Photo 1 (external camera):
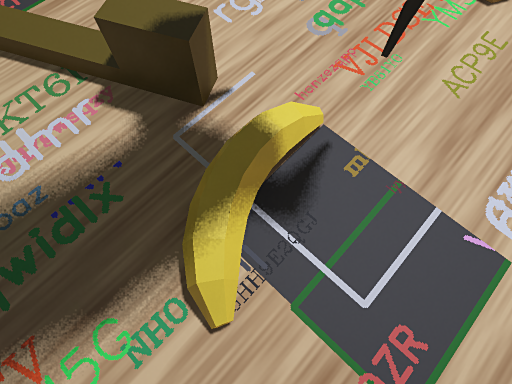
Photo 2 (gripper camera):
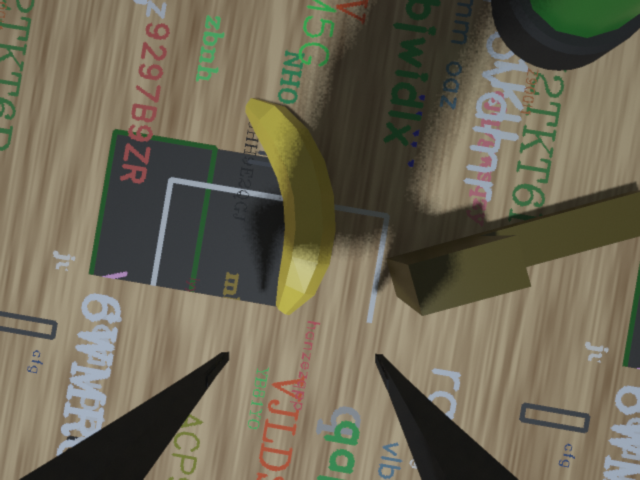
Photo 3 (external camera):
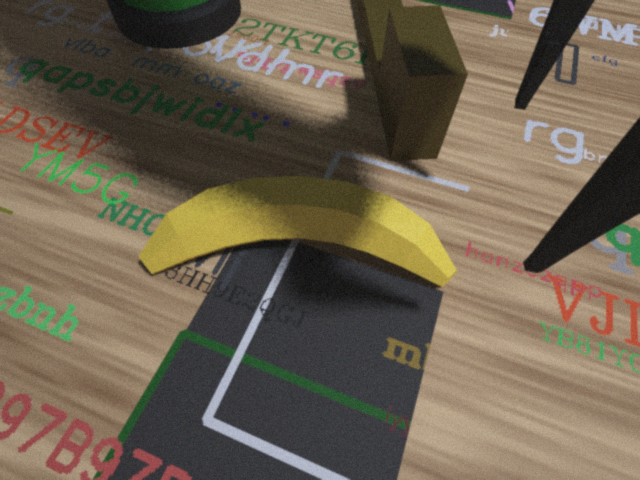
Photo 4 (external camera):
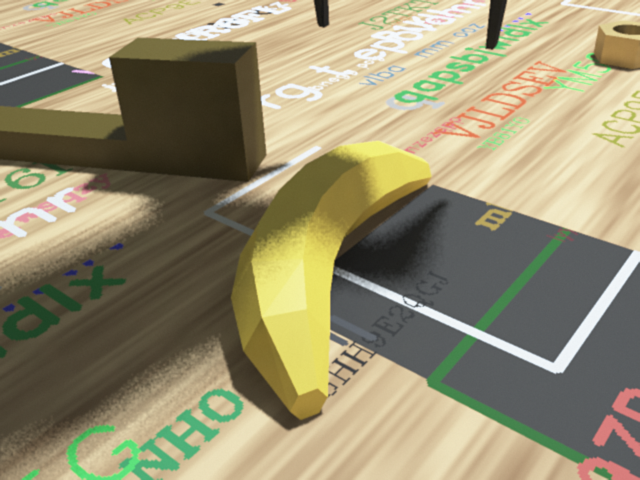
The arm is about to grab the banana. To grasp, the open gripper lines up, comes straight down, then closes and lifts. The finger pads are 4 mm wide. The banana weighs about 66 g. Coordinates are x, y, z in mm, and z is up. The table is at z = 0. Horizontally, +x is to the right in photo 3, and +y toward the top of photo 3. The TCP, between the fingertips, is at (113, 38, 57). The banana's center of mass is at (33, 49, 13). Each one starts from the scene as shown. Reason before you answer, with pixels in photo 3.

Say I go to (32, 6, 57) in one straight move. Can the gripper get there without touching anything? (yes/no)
Path of the gripper's tip: (523, 176) to (284, 259)
Height above the table: 57 mm to 57 mm
Nothing is in the way.
Answer: yes

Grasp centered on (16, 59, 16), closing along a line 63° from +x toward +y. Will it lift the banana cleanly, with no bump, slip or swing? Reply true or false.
Open fingertips: (218, 257) and (298, 150)
Their height above the table: 16 mm
Way in: clear.
The fingers overlap it by 11 mm from their tips.
They meet a corner or a slope.
That's too steep for friction to hold.
Answer: false

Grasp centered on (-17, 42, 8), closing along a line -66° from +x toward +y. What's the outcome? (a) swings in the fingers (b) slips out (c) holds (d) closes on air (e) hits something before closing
Open fingertips: (171, 186) and (208, 306)
Their height above the table: 8 mm
Way in: clear.
The fingers overlap it by 15 mm from their tips.
Width at the pads: 25 mm
Once gripped, the pads press on it about 5° from head-on.
Weight: about 66 g
Center of mass: (298, 221), 51 mm horizontally from the middle of where it's gripped
The pads can hold that.
Answer: c

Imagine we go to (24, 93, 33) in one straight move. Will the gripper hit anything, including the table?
Path of the gripper's tip: (523, 176) to (278, 118)
Height above the table: 57 mm to 33 mm
After 42 mm, a finger hits the stepped block at (415, 76).
Answer: Yes
